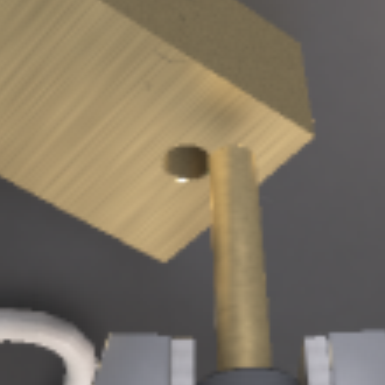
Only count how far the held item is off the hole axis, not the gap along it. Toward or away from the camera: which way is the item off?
Toward the camera
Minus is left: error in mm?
5.9 mm
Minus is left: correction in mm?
-5.9 mm
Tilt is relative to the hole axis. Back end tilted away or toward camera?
away
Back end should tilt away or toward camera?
toward
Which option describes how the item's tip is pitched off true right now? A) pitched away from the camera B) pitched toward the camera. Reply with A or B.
B
